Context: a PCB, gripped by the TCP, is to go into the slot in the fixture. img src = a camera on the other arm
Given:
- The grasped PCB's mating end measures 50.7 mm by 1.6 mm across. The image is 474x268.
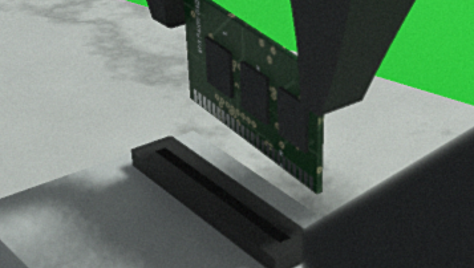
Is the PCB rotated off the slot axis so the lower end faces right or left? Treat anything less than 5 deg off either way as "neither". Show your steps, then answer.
Lower end at [252, 143]
30 mm back along its center line: [249, 29]
If it were straight, that would be at [249, 23]
The difference has a component of 0.0 px left
At about 4.55 px/mm, that's 0.0 / 4.55 = 0.0 mm
Its upper end leans asin(0.0 / 30) = 0° that way
Final answer: neither

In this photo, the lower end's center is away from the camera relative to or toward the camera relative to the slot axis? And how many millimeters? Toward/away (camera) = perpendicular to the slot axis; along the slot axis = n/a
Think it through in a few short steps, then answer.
Lower end at [252, 143], slot at [218, 191]
Gap along the axis ≈ 9.8 mm
Pushed straight in, it lands at [253, 178]
Its miss has a component of 12.2 px away from the camera
Scale that way ≈ 2.16 px/mm
Offset = 12.2 / 2.16 = 5.6 mm
Final answer: away, 5.6 mm

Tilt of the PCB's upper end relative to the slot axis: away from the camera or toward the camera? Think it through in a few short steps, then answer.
Lower end at [252, 143]
30 mm back along its center line: [249, 29]
If it were straight, that would be at [249, 23]
The difference has a component of 4.9 px toward the camera
At about 1.8 px/mm, that's 4.9 / 1.8 = 2.7 mm
Its upper end leans asin(2.7 / 30) = 5° that way, so its lower end points away from the camera
Final answer: toward
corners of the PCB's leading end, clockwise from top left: [191, 99], [196, 97], [320, 191], [315, 194]
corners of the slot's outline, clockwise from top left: [154, 151], [165, 147], [291, 238], [280, 243]
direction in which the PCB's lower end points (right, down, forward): [0.00, 0.77, 0.64]
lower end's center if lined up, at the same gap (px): [216, 156]
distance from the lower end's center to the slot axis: 10.1 mm
